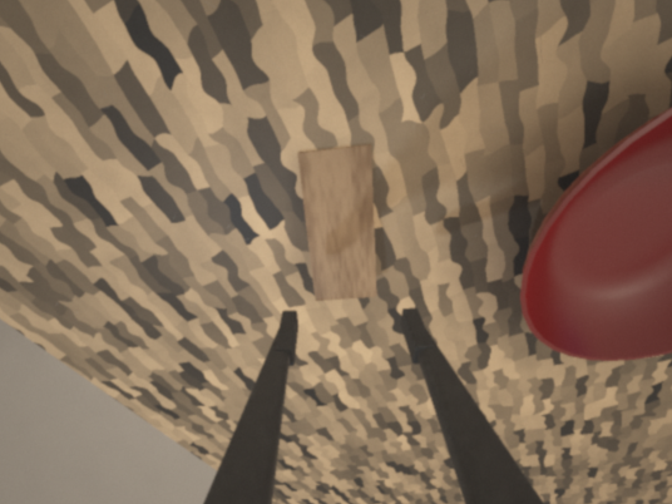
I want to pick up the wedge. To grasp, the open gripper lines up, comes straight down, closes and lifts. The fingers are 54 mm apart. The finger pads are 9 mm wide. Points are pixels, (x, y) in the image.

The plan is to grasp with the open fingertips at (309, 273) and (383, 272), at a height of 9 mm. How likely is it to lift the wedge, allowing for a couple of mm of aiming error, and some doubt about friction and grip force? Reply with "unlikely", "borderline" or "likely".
likely
